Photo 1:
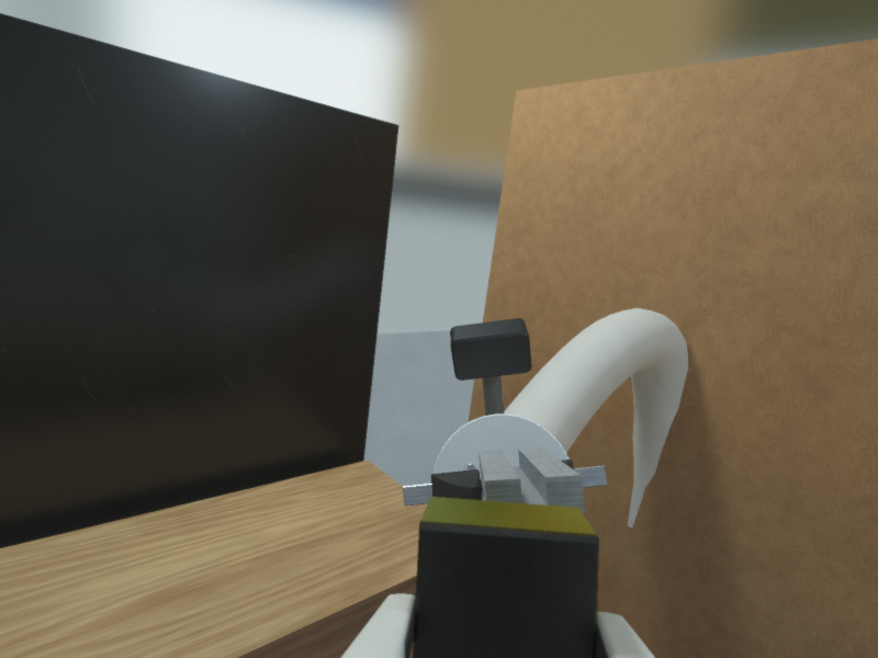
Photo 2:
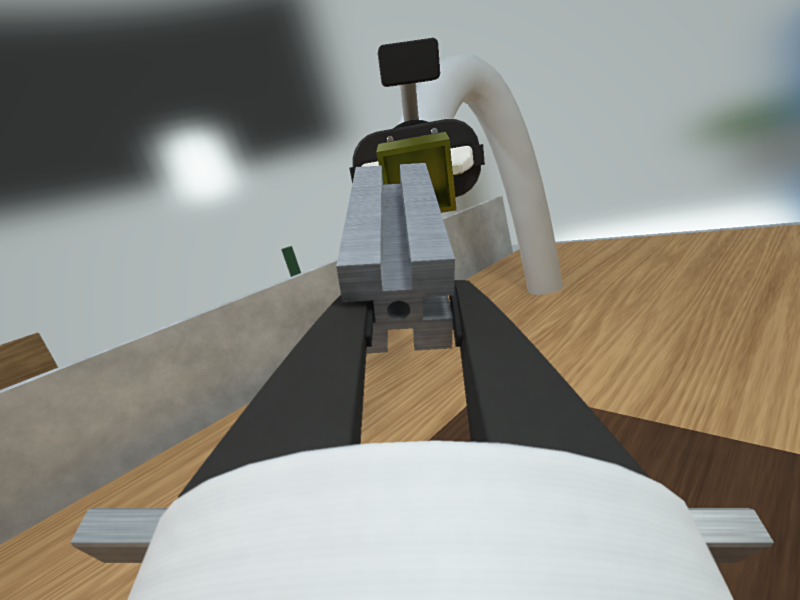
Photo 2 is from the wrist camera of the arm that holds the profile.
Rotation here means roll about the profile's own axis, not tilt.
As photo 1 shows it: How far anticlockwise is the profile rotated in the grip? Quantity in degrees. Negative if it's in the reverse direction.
-2.8

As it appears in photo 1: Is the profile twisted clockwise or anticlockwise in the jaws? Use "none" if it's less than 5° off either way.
none

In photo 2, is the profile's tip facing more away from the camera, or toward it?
Away
